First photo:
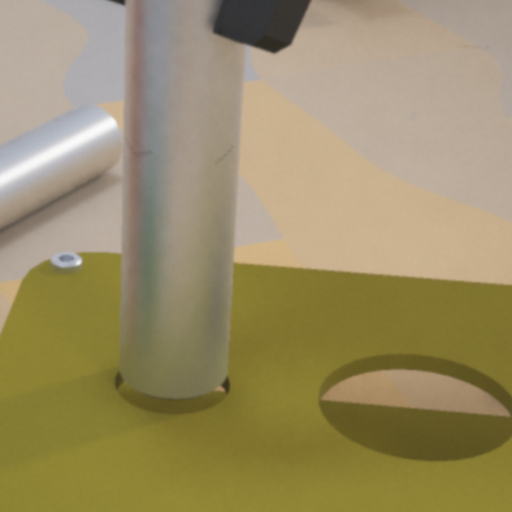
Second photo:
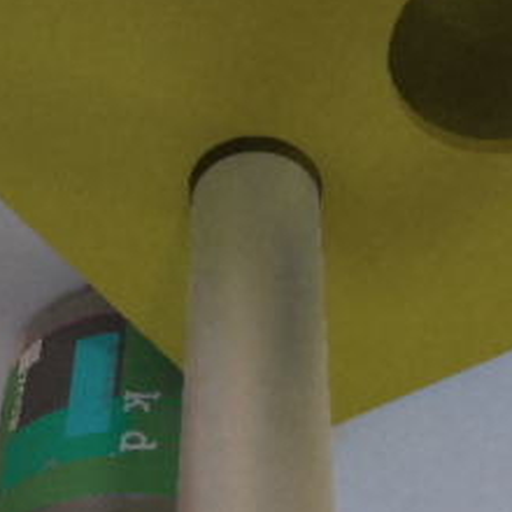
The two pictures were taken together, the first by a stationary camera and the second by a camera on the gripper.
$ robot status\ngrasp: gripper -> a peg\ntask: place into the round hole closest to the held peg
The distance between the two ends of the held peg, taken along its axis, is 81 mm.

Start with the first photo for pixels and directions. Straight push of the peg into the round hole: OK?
Yes. It's lined up and straight, so push it straight in.
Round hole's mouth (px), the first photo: [172, 383]
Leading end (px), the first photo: [173, 373]
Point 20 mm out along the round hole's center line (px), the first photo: [177, 243]
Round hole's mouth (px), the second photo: [255, 190]
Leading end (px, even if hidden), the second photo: [255, 198]
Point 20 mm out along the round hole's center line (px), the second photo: [254, 318]
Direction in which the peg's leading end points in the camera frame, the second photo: [0.00, -0.74, 0.67]
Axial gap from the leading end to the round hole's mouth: 1.4 mm
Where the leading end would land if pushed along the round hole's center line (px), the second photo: [256, 190]
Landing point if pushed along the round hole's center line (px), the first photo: [172, 383]
